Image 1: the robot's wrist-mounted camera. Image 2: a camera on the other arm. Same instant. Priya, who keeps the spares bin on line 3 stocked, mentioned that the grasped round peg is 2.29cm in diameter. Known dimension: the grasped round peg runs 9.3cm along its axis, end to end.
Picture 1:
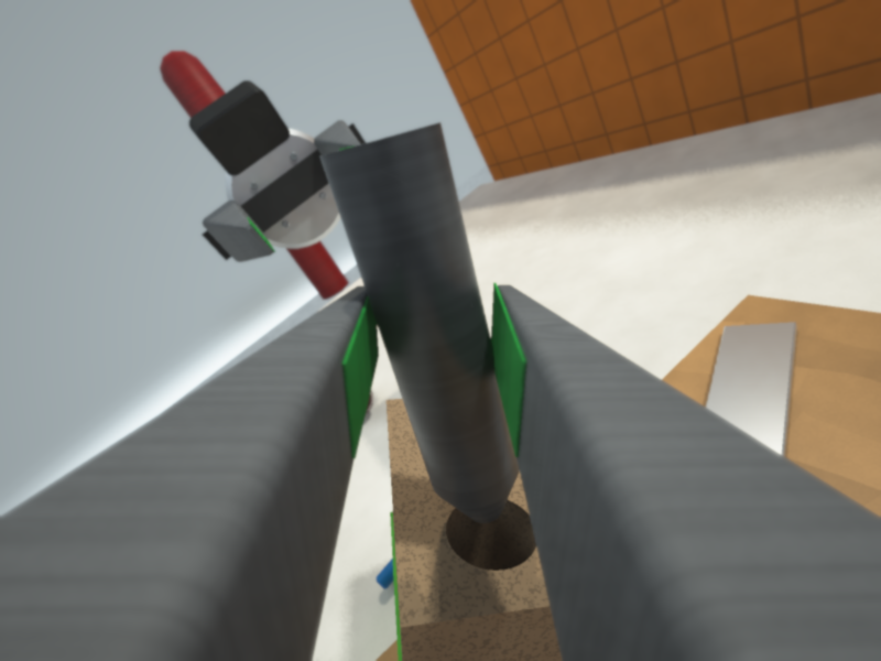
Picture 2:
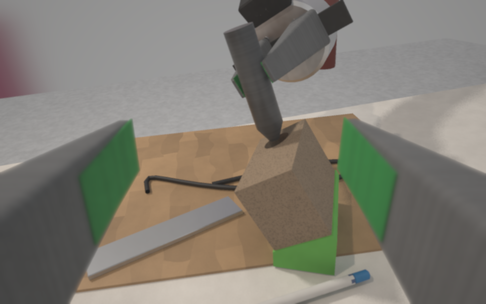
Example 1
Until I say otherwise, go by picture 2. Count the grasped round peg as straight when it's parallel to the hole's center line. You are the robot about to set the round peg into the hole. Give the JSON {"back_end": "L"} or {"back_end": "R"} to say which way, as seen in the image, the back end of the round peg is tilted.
{"back_end": "R"}
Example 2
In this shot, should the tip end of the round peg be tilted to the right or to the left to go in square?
It should be tilted to the right.
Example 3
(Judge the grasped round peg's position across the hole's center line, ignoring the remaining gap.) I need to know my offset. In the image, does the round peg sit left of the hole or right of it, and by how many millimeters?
Left of it, 0.8 mm
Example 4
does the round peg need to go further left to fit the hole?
no
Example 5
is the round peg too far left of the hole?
yes
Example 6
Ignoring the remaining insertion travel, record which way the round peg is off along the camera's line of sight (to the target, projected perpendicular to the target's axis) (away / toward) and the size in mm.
Toward, 3.8 mm
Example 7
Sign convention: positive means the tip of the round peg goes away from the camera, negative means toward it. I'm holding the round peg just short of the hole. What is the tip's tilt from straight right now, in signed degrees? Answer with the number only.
7
